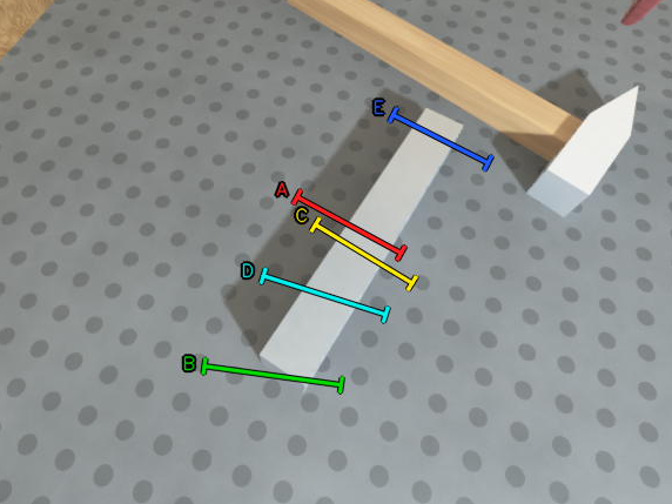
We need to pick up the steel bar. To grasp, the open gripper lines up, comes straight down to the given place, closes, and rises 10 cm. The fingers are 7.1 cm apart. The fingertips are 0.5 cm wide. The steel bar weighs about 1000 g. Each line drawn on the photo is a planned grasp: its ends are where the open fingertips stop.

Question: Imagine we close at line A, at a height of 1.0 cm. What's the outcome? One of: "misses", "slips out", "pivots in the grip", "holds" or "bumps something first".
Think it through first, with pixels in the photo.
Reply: Open fingertips: (297, 197) and (401, 253)
Way in: clear.
The fingers overlap it by 1.6 cm from their tips.
Width at the pads: 2.6 cm
Once gripped, the pads press on it head-on.
Weight: about 1000 g
Center of mass: (371, 234), 0.0 cm horizontally from the middle of where it's gripped
The pads can hold that.
Answer: holds
